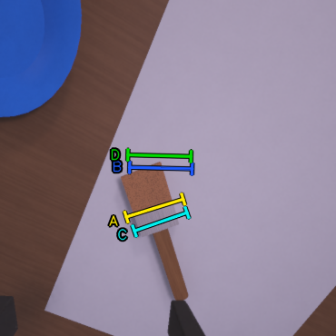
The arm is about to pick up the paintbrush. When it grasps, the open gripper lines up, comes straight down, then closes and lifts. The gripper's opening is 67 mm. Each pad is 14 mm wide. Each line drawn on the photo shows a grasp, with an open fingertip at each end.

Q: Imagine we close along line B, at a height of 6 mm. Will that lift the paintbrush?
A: No.
